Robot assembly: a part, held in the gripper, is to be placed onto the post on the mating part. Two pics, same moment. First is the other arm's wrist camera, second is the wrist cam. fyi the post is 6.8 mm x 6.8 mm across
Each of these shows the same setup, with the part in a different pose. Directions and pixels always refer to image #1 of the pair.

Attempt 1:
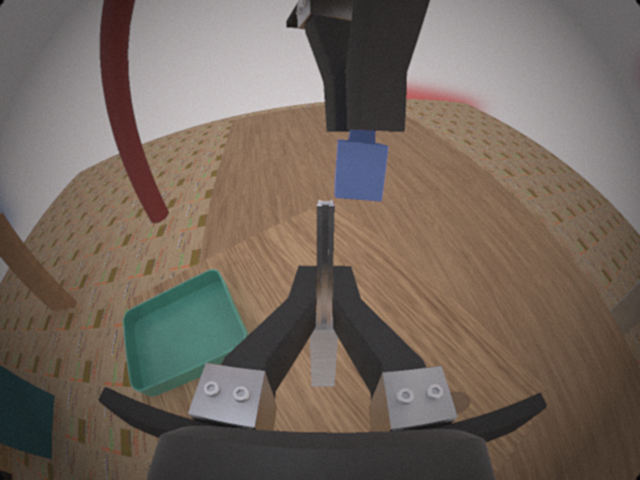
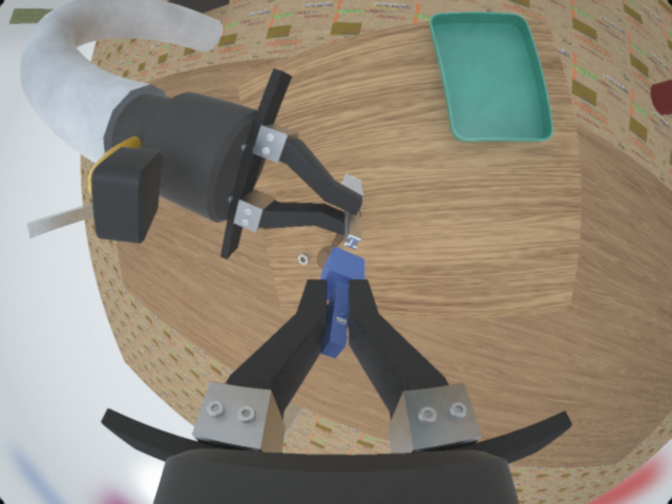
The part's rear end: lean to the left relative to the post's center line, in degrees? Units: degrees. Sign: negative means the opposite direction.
-3
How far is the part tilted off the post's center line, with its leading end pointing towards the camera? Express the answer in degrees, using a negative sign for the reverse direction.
-2
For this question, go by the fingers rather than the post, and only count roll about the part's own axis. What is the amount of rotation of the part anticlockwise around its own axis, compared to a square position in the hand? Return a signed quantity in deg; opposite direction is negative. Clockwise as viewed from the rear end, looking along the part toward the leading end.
-24
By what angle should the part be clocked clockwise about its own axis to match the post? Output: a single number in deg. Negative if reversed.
-1
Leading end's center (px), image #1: (356, 193)
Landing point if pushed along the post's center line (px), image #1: (356, 202)

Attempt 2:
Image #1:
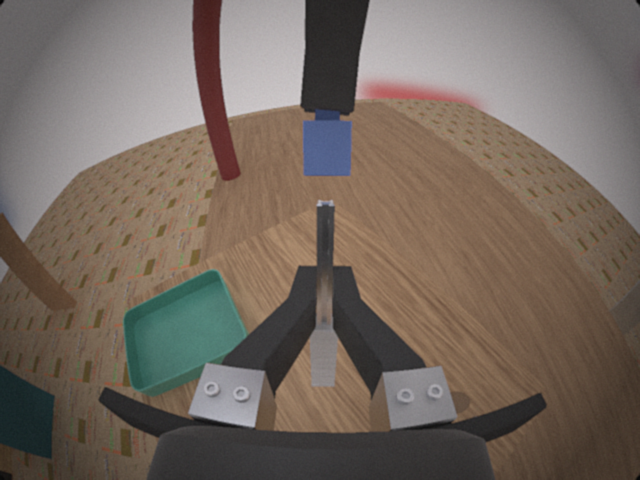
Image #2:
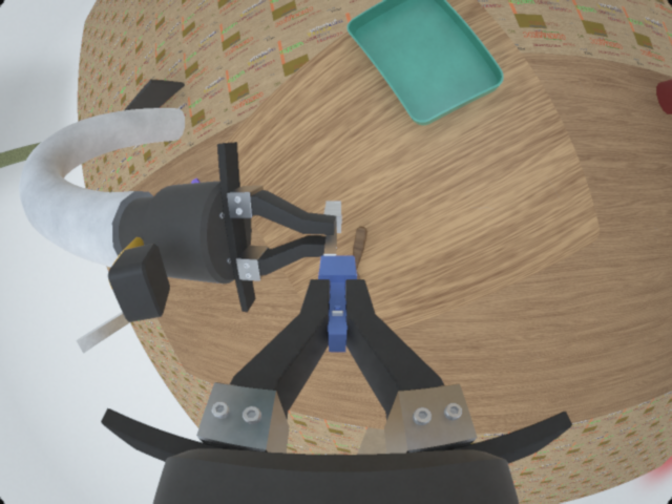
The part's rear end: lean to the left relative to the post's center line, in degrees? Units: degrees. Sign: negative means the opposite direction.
0
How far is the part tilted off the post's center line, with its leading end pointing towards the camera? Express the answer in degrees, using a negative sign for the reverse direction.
0
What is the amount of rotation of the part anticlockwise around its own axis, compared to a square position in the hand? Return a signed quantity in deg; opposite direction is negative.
0
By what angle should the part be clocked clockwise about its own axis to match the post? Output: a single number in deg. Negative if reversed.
0
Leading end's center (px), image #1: (326, 172)
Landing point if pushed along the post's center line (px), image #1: (326, 199)

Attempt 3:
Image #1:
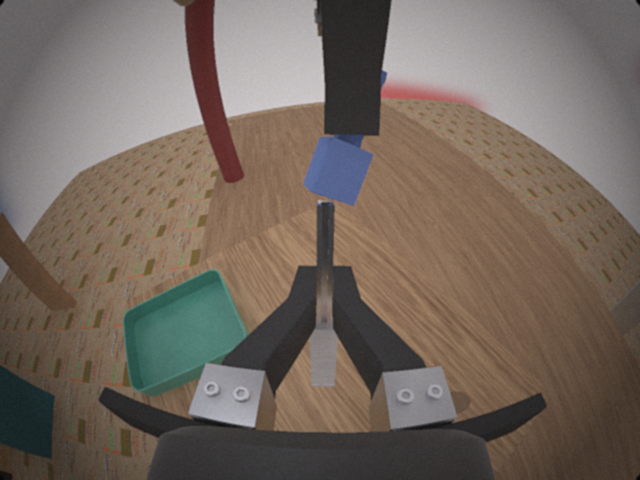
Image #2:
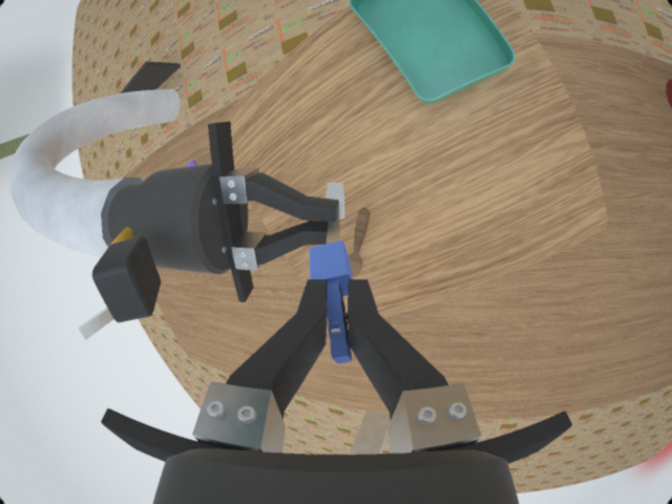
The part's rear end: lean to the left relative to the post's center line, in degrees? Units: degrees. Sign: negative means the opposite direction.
-19
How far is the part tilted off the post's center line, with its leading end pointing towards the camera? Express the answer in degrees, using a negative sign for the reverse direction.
7
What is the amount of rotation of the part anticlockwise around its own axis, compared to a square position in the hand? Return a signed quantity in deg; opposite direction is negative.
14
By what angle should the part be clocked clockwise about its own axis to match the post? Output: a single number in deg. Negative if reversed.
15
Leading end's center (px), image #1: (327, 194)
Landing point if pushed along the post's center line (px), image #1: (327, 202)

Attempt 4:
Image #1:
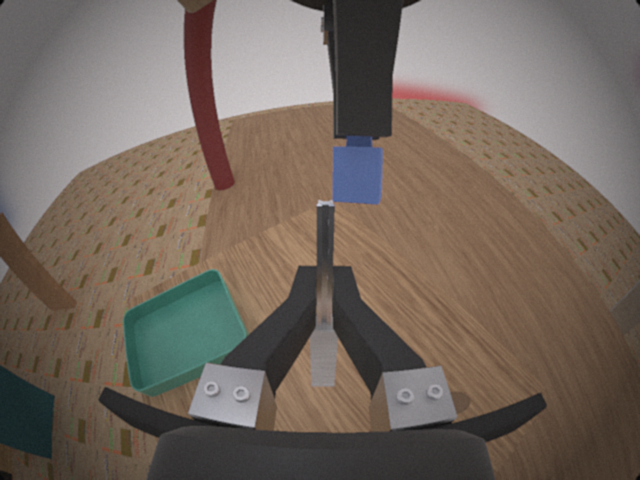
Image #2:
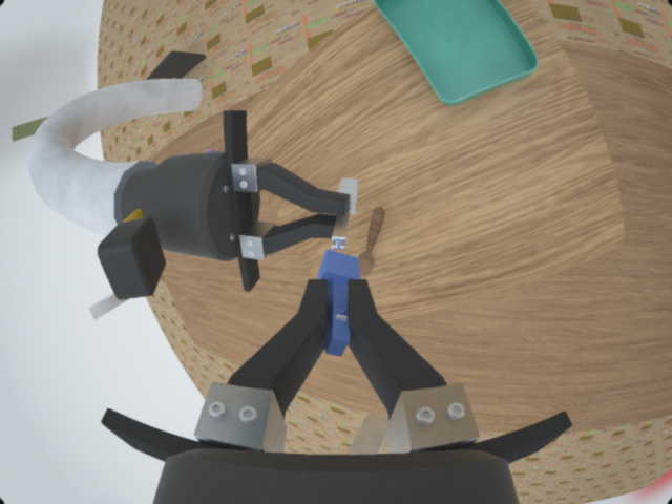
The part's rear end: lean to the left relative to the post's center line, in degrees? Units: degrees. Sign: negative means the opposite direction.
1
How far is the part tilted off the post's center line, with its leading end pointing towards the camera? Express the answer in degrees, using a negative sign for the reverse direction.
5
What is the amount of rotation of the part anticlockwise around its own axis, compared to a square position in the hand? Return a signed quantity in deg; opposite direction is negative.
-17
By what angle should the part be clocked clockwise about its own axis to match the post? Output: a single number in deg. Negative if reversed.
-16
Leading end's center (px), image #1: (358, 199)
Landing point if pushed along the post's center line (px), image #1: (358, 202)

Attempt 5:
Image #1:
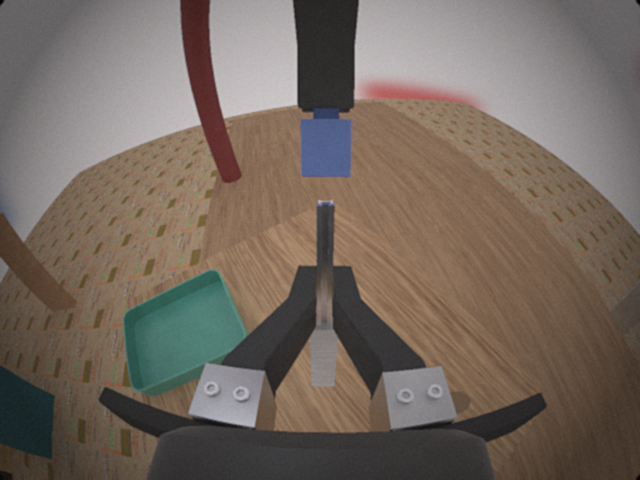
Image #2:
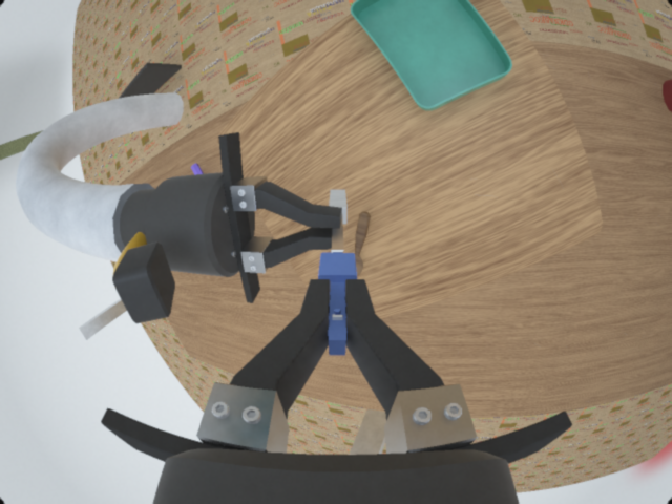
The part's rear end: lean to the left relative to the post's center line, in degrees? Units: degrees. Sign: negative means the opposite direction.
0
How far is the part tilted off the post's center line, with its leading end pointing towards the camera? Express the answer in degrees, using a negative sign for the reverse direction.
0
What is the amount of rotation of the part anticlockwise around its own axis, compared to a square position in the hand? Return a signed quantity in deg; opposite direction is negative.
0
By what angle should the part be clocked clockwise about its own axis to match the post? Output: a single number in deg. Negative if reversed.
0
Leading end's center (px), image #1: (325, 173)
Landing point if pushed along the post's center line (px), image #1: (325, 201)

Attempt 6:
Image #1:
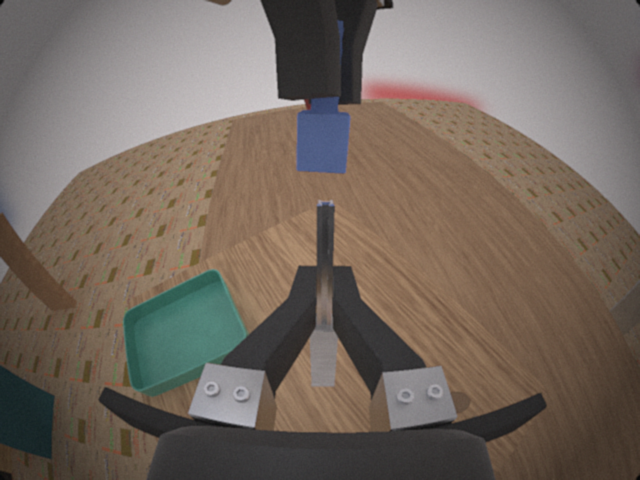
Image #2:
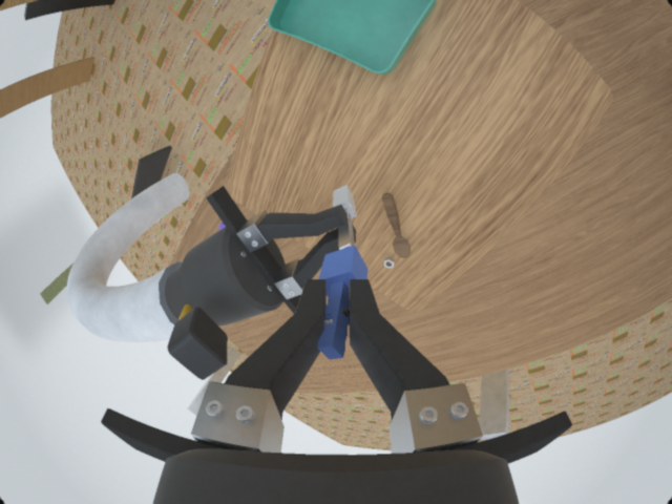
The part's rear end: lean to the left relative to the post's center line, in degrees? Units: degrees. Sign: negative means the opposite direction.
-3
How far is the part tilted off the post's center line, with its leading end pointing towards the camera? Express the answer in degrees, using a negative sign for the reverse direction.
-10
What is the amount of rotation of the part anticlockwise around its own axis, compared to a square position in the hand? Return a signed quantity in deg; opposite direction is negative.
28
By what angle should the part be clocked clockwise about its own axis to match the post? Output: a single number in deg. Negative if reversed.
-1
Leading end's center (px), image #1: (321, 165)
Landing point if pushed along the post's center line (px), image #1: (321, 201)
